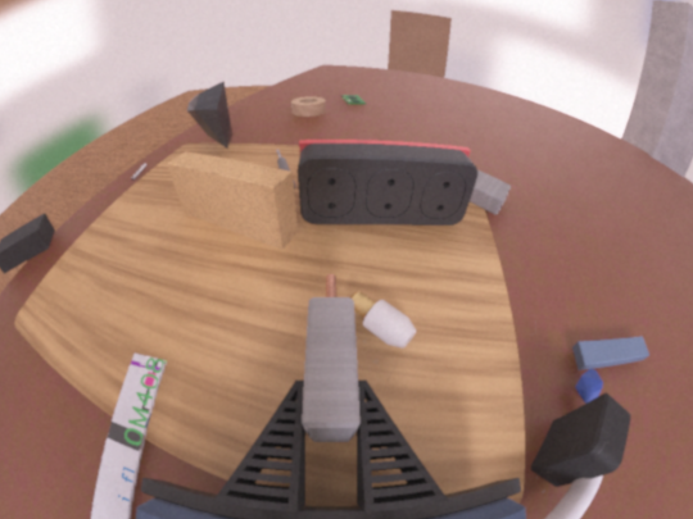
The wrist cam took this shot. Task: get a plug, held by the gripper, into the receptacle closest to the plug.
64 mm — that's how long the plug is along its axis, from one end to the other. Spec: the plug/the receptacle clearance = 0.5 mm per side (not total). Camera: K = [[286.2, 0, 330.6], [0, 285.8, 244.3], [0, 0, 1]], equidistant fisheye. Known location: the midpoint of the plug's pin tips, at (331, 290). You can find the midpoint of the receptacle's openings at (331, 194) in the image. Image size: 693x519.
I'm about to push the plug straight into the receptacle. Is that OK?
Yes. It's lined up and straight, so slide it straight in.
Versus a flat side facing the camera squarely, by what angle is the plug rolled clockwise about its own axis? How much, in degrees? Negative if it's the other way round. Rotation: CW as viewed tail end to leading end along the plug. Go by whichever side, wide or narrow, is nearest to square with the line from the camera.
0
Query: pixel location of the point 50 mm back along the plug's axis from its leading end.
(331, 398)
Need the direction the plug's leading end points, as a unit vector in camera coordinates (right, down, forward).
[0.00, -0.69, 0.73]
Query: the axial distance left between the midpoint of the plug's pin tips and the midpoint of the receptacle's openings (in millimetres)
77.7 mm
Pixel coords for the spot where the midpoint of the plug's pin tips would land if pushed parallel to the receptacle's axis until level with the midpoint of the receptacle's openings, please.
(331, 194)
